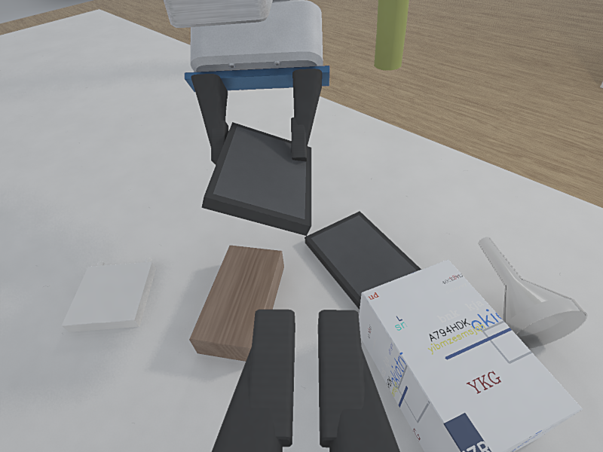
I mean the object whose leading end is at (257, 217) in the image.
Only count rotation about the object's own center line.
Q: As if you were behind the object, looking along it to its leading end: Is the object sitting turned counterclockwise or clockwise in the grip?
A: counterclockwise
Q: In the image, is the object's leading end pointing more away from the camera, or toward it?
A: toward
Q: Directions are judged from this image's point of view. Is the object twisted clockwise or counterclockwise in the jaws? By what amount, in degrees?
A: 22.1 deg clockwise
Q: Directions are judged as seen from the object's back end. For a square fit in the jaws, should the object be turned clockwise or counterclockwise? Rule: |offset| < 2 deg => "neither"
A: clockwise
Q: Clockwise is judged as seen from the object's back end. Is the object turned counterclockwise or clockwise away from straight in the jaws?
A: counterclockwise
